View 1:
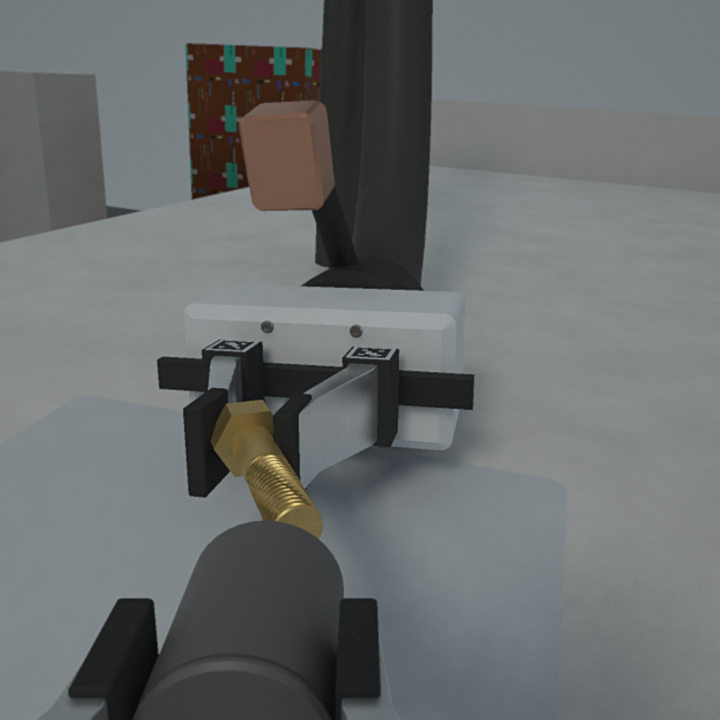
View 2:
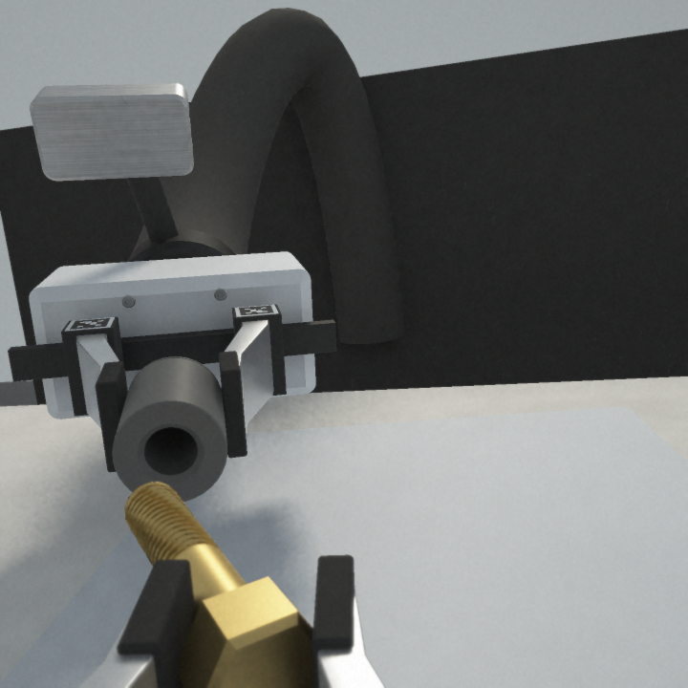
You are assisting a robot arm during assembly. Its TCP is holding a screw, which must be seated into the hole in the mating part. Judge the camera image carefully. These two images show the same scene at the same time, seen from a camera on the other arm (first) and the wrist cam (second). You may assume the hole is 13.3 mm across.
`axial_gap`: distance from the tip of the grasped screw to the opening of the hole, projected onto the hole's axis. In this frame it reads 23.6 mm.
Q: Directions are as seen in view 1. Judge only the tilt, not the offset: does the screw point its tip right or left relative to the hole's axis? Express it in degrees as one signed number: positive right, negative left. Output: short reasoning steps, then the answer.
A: Tip at (298, 530)
50 mm back along its center line: (253, 445)
If it were straight, that would be at (312, 443)
The difference has a component of 57.8 px left
At about 3.54 px/mm, that's 57.8 / 3.54 = 16.3 mm
Its rear end leans asin(16.3 / 50) = 19° that way, so its tip points right
Final answer: 19
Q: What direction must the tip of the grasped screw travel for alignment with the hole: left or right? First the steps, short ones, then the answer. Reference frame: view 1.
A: Tip at (298, 530), hole at (268, 587)
Gap along the axis ≈ 23.6 mm
Pushed straight in, it lands at (287, 593)
Its miss has a component of 19.9 px right
Scale that way ≈ 5.36 px/mm
Offset = 19.9 / 5.36 = 3.7 mm
Final answer: left
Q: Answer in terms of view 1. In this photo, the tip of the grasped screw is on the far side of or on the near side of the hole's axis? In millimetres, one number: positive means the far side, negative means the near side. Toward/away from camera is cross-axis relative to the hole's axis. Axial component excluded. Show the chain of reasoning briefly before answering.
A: View 1: tip at (298, 530), hole at (268, 587)
View 2: tip at (150, 506), hole at (170, 454)
Let g be the gap along the axis, d the offset away from view 1's camera, and s the offset to the right in view 1
s ≈ 3.7 mm
In view 1 it looks 12.8 mm out along the axis: 0.56 g - 0.83 d + 0.02 s = 12.8
In view 2 it looks 11.4 mm out along the axis: 0.42 g + 0.84 d + 0.34 s = 11.4
Solving: g = 23.3 mm, d = 0.4 mm
Final answer: 0.4
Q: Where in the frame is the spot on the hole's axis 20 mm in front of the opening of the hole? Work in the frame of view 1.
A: (279, 534)
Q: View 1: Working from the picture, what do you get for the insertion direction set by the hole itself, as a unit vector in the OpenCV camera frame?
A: [0.00, 0.27, -0.96]
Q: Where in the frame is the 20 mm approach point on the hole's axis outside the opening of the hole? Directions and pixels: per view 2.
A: (167, 491)
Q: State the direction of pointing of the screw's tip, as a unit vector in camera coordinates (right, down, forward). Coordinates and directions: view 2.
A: [-0.51, -0.22, 0.83]
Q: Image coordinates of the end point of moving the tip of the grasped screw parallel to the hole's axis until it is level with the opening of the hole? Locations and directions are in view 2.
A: (156, 459)
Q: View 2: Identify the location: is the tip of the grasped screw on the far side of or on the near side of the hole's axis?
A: far side
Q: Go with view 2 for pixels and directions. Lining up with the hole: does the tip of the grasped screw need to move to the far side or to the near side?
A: near side
